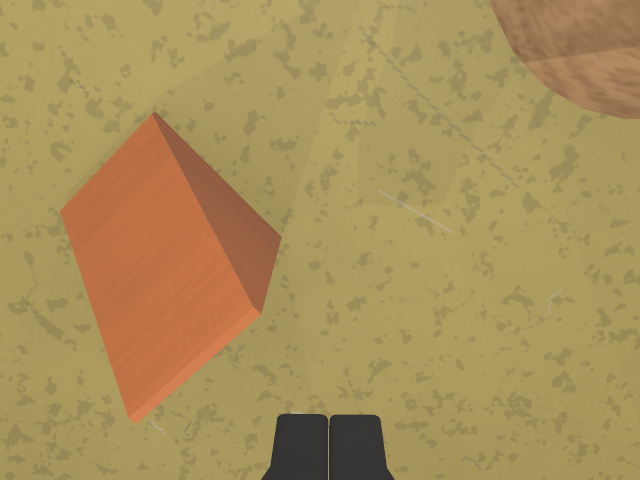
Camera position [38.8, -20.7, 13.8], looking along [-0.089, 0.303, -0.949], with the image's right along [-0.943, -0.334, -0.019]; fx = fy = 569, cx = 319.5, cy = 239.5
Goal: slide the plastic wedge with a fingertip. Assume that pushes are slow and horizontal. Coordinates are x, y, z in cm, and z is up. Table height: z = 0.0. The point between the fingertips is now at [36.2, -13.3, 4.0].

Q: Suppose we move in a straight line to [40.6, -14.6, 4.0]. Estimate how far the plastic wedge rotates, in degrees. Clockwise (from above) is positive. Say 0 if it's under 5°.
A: 33

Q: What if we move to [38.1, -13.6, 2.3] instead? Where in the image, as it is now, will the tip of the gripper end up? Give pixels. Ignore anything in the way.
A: [254, 366]
